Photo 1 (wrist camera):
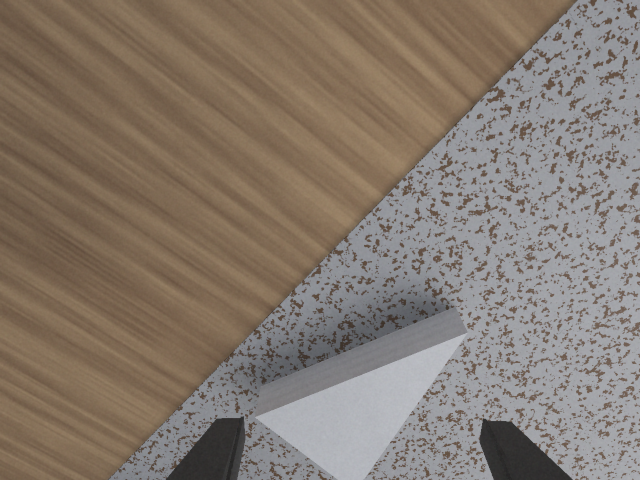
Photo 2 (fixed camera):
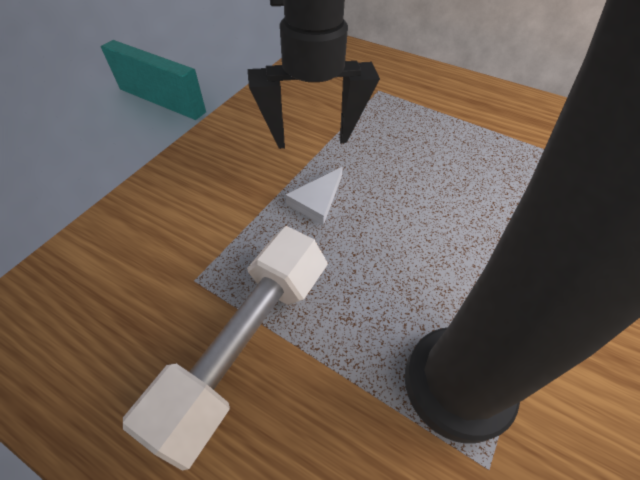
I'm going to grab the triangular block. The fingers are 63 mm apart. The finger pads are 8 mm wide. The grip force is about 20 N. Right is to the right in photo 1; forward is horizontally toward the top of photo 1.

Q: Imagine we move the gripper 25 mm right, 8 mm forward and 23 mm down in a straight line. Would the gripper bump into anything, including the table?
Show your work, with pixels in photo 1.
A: Path of the gripper's tip: [362, 428] to [439, 352]
Height above the table: 59 mm to 35 mm
Nothing is in the way.
Answer: No.
